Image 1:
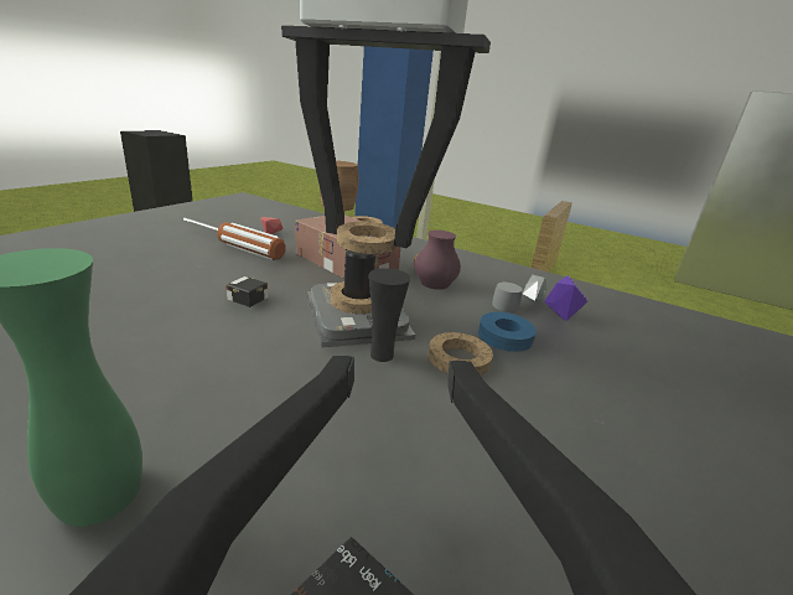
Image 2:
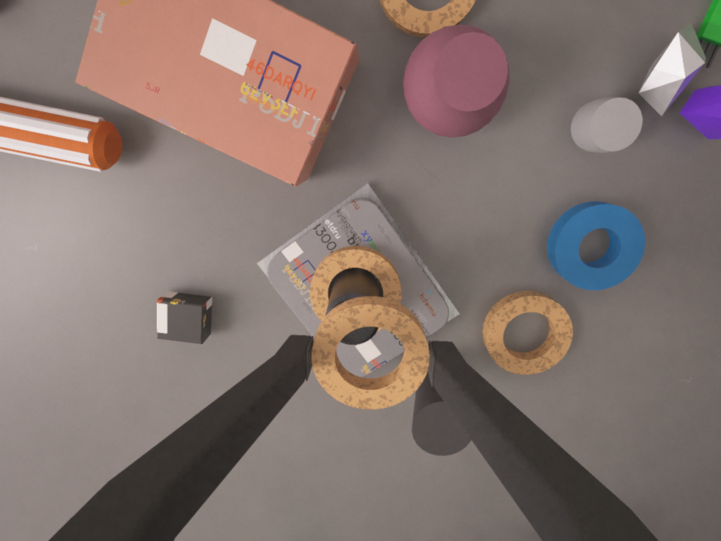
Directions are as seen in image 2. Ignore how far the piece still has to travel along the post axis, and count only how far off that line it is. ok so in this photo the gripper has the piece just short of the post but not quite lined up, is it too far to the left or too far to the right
too far to the right
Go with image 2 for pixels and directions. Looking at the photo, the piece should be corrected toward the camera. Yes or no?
Yes
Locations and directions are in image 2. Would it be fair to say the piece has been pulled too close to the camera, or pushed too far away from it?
pushed
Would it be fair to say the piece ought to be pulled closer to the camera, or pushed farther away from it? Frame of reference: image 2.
pulled
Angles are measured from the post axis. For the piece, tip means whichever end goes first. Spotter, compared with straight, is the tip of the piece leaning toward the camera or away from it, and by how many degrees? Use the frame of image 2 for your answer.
Toward the camera, 2°
